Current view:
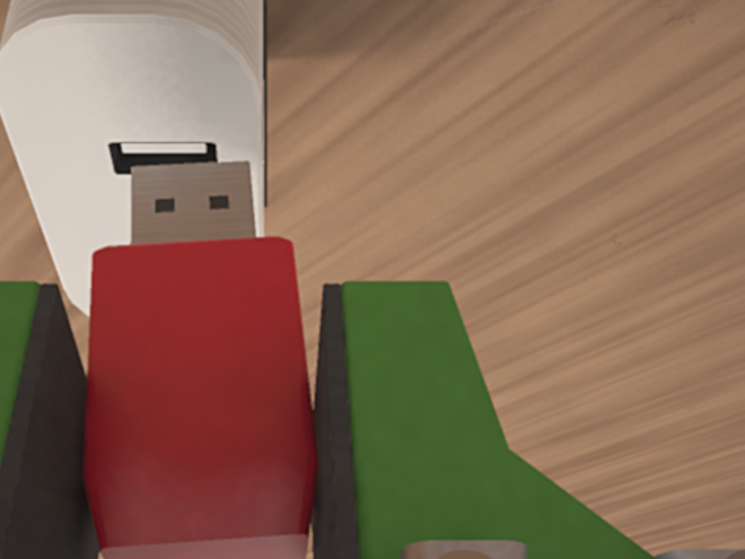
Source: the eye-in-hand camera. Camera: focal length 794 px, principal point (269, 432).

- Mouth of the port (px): (164, 159)
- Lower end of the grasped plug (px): (192, 178)
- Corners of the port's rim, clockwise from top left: (107, 142), (216, 142), (219, 174), (114, 174)
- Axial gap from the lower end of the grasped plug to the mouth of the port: 9.6 mm
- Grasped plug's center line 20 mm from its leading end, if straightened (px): (182, 339)
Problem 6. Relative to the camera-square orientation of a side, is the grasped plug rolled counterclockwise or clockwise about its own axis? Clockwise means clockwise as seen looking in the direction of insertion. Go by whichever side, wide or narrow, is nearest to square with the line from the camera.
Counterclockwise
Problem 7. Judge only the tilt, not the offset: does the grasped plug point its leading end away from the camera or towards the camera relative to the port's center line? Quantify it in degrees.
1 deg away
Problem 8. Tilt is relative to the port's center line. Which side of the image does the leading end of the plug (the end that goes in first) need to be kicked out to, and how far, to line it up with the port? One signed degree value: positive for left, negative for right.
-4°
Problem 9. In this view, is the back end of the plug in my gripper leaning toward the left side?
No
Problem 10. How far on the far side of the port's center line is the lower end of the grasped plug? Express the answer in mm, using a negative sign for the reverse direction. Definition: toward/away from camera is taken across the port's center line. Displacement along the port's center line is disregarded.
-6.9
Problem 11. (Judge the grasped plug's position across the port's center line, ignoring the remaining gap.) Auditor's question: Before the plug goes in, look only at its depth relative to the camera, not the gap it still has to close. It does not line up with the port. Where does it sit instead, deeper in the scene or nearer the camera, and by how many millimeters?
Nearer the camera, 6.9 mm
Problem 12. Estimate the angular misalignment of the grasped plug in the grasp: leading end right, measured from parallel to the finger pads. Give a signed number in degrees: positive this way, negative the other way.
-4
